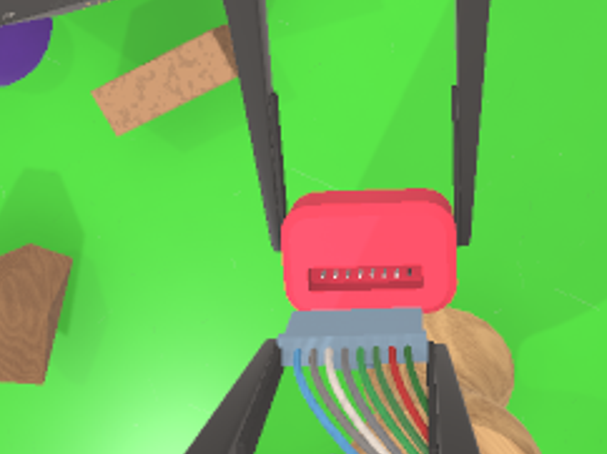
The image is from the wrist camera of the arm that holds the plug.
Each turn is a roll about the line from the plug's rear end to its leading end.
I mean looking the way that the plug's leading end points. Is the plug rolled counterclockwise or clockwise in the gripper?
Counterclockwise
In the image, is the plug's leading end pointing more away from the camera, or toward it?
Away
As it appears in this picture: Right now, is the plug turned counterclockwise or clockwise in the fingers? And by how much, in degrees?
3° counterclockwise
